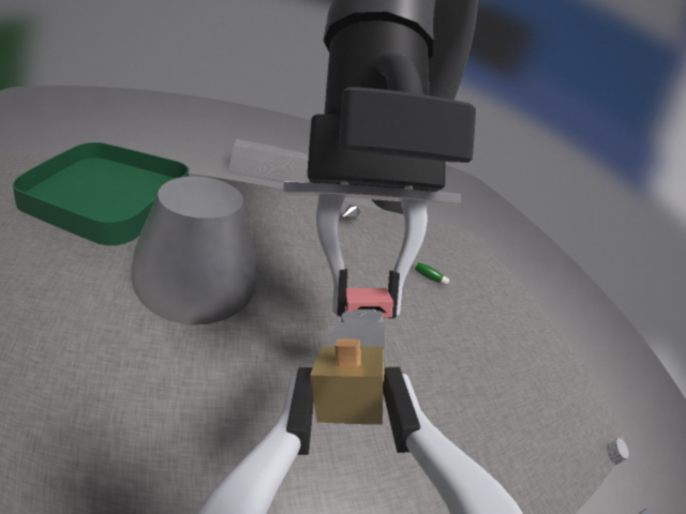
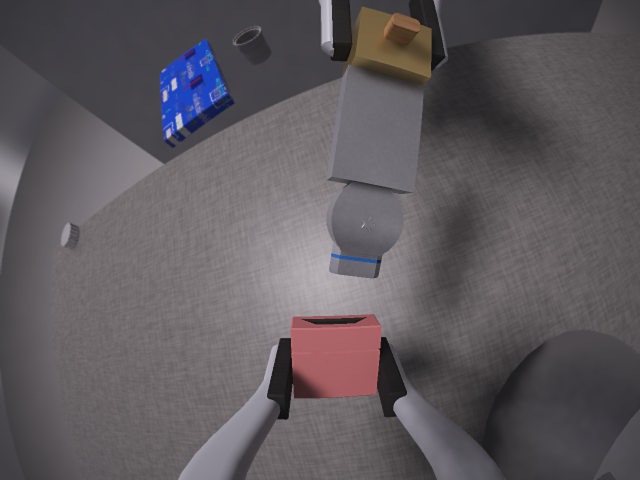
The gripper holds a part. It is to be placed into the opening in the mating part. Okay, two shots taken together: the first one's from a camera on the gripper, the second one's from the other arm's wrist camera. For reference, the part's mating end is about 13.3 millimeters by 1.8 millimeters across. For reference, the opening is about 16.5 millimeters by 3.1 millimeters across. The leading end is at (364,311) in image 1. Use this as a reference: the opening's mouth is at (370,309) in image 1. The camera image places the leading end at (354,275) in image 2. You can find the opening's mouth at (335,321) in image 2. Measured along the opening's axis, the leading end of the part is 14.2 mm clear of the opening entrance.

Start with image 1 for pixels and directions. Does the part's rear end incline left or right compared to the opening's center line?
Left

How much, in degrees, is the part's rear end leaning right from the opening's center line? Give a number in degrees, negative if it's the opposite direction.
-9

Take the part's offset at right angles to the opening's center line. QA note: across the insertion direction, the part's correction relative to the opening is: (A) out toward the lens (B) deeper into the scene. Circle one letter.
B

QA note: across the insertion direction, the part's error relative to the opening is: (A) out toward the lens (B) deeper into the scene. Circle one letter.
A

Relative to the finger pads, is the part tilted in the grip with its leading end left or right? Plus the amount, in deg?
9 degrees right

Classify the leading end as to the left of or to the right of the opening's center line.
Left

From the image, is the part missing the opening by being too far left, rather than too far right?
Yes

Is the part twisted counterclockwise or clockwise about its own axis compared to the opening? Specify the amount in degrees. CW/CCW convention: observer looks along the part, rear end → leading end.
4 degrees counterclockwise
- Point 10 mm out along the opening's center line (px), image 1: (372,317)
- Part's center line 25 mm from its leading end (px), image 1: (360,333)
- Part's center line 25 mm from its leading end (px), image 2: (370,176)
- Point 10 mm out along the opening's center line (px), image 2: (335,287)
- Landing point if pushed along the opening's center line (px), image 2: (353,327)
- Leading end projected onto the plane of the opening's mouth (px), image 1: (362,300)
